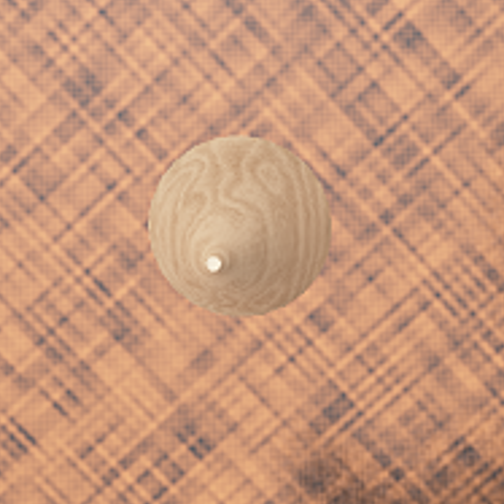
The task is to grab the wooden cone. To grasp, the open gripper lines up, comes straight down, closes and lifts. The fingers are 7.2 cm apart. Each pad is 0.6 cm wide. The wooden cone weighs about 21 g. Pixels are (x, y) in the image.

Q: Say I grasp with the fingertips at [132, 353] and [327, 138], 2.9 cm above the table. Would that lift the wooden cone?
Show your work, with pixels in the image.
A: Way in: clear.
The fingers overlap it by 2.1 cm from their tips.
Width at the pads: 2.2 cm
Once gripped, the pads press on it about 25° from head-on.
Weight: about 21 g
Center of mass: [233, 235], 0.1 cm horizontally from the middle of where it's gripped
The pads can hold that.
Answer: Yes.
